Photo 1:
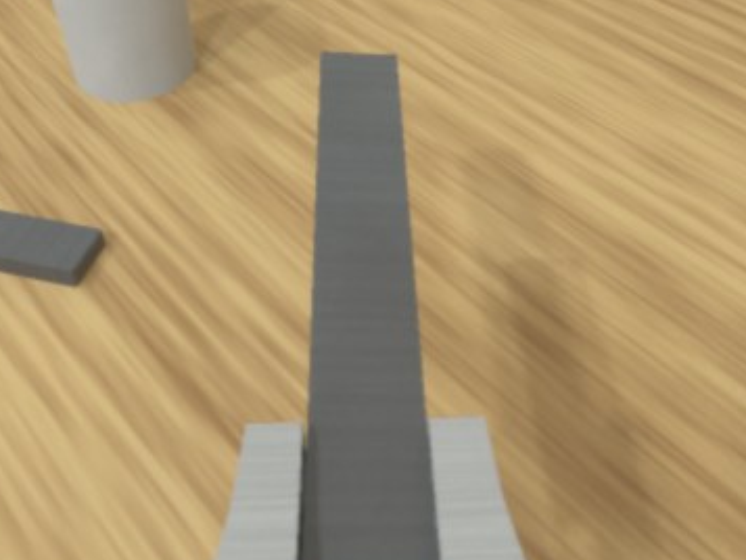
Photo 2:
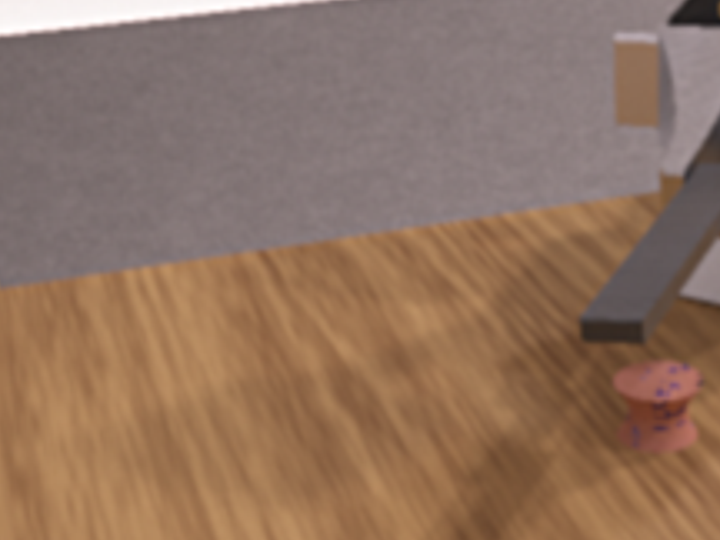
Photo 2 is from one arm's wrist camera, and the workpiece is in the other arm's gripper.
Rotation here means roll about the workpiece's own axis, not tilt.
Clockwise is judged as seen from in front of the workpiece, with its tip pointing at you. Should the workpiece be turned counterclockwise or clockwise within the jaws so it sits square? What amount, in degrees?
4° clockwise
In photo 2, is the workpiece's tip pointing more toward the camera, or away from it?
toward
